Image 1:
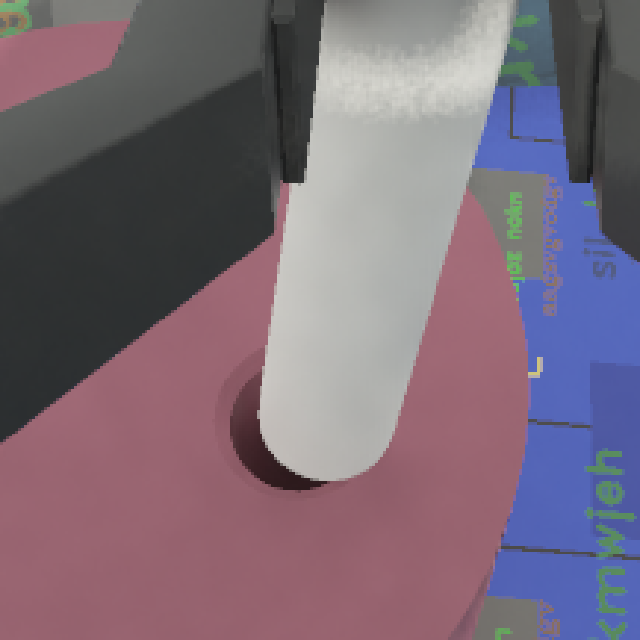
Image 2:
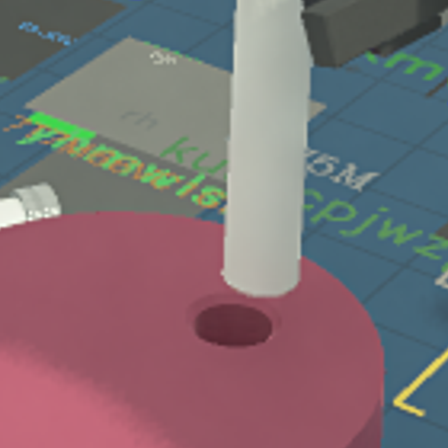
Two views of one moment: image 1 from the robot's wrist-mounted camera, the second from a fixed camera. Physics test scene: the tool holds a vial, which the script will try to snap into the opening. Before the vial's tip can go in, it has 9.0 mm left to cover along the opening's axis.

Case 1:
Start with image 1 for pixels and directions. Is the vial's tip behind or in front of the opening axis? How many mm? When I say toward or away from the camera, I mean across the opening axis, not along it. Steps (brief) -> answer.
Image 1: leading end at (326, 417), opening at (298, 416)
Image 2: leading end at (260, 281), opening at (233, 319)
Let g be the gap along the axis, d the offset away from image 1's camera, and s the offset to the right in image 1
s ≈ 3.0 mm
In image 1 it looks -0.2 mm out along the axis: 0.39 g + 0.92 d - 0.02 s = -0.2
In image 2 it looks 7.2 mm out along the axis: 0.83 g + 0.38 d + 0.4 s = 7.2
Solving: g = 9.1 mm, d = -4.0 mm
=> In front, 4.0 mm

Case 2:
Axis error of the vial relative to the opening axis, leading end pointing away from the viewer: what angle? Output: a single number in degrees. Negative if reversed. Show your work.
If it were straight, the vial would be seen about 23° from end-on
It's seen about 26° from end-on
Its rear end leans 26 - 23 = 3° away from the viewer, so its leading end points toward the viewer
=> -3

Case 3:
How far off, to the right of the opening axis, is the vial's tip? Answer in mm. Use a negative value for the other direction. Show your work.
Leading end at (326, 417), opening at (298, 416)
Gap along the axis ≈ 9.0 mm
Pushed straight in, it lands at (325, 452)
Its miss has a component of 27.4 px to the right
Scale that way ≈ 9.18 px/mm
Offset = 27.4 / 9.18 = 3.0 mm
=> 3.0

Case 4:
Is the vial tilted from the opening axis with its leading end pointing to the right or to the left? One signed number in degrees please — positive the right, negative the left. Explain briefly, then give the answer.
Leading end at (326, 417)
50 mm back along its center line: (388, 133)
If it were straight, that would be at (337, 155)
The difference has a component of 50.9 px to the right
At about 12.65 px/mm, that's 50.9 / 12.65 = 4.0 mm
Its rear end leans asin(4.0 / 50) = 5° that way, so its leading end points to the left
=> -5
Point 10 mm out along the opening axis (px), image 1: (298, 377)
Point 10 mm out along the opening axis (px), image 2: (234, 273)
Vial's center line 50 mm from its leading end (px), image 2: (273, 35)
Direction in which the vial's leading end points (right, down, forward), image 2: [-0.02, 0.96, 0.27]
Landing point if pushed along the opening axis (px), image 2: (259, 322)
